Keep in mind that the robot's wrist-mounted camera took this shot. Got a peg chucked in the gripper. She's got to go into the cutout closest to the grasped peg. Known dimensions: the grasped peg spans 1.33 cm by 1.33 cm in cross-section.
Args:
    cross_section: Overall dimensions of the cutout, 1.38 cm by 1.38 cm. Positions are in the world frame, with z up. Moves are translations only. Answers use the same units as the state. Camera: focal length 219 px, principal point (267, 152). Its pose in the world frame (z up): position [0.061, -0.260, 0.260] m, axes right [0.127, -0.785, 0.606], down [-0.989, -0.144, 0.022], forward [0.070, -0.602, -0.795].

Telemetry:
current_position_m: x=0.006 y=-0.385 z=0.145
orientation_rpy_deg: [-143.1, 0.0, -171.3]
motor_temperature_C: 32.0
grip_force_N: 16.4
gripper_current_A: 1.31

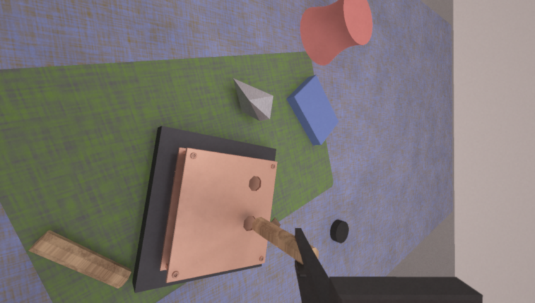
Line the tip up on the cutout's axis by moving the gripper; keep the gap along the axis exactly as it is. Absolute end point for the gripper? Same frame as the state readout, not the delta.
x=0.004 y=-0.383 z=0.145
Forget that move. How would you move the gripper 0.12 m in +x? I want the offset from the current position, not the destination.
x=0.120 y=0.000 z=0.000
